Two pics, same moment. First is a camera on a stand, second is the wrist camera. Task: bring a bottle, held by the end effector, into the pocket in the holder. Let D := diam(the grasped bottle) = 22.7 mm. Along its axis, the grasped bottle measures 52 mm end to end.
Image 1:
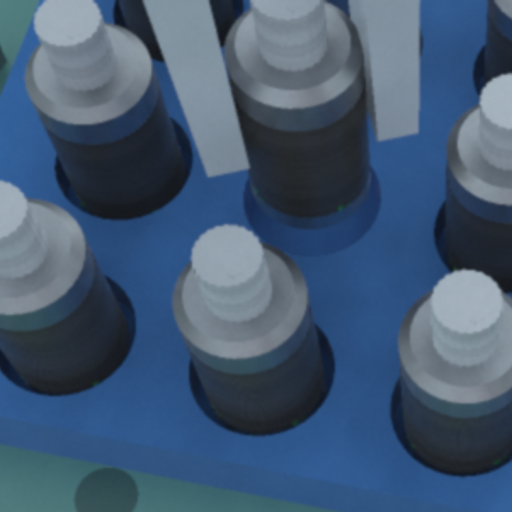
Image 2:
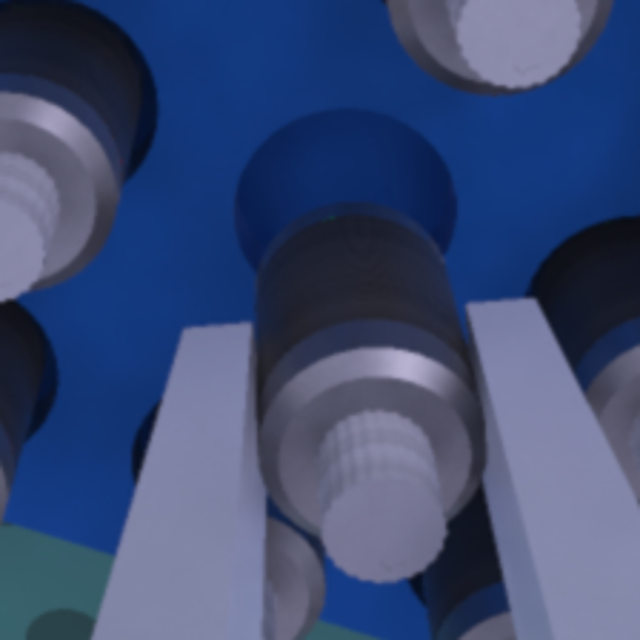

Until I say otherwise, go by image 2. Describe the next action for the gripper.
Shift the bottle 4.3 mm to the near side. Then guide it straight in.
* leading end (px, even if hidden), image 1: (311, 184)
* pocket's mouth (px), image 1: (312, 196)
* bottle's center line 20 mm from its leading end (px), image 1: (303, 119)
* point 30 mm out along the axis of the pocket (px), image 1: (296, 103)
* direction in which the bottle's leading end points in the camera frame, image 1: [-0.05, 0.37, 0.93]
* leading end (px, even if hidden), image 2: (350, 282)
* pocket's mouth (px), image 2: (345, 213)
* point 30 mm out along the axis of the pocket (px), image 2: (354, 323)
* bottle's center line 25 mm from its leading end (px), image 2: (364, 385)
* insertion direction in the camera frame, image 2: [-0.01, -0.42, 0.91]
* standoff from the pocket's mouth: 10.8 mm
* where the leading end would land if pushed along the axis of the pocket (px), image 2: (347, 245)
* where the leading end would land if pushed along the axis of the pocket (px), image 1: (316, 214)
